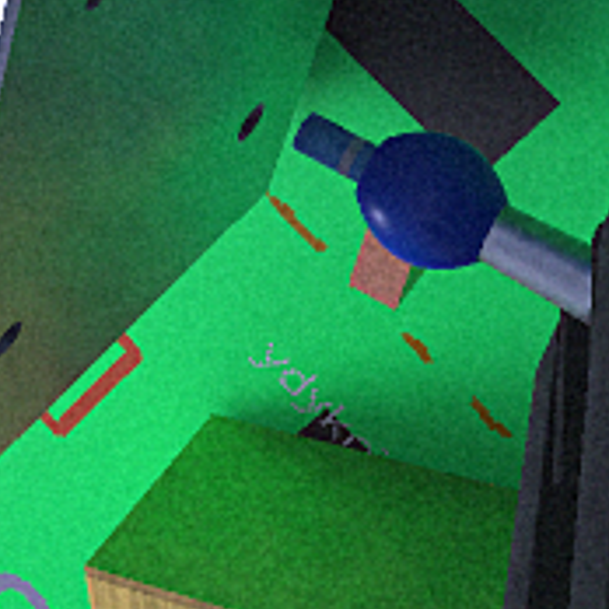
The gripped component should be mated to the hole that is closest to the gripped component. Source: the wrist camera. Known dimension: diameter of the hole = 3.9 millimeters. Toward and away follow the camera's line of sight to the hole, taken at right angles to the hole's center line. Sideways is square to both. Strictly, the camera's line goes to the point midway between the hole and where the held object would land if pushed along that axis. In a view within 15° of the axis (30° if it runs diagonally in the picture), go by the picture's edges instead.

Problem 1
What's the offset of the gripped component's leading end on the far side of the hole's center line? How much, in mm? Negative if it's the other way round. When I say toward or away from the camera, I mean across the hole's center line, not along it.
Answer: 1.4

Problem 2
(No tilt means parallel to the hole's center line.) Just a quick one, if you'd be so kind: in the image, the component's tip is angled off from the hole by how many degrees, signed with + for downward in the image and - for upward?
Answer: +2°

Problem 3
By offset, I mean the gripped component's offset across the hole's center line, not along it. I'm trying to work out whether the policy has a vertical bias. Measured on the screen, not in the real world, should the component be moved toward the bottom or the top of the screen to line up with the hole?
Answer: Bottom

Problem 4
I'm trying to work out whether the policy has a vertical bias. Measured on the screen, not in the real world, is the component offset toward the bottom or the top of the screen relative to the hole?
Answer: Top
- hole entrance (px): [250, 122]
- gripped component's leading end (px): [303, 130]
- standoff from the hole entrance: 4.2 mm
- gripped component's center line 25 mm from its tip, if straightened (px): [541, 268]
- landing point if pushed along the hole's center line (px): [265, 107]
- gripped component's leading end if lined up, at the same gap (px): [289, 145]
